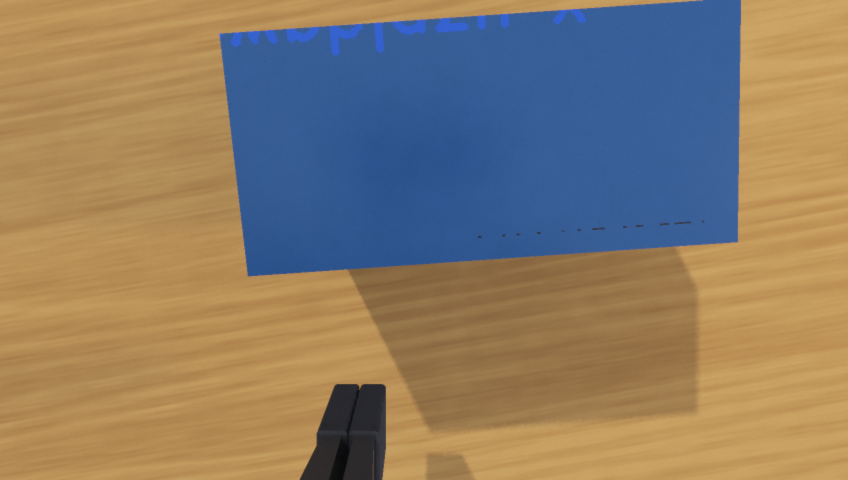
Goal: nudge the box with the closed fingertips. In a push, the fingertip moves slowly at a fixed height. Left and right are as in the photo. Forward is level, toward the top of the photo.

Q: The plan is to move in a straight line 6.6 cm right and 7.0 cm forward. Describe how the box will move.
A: It slides, and turns counterclockwise by about 30° (seen from above).
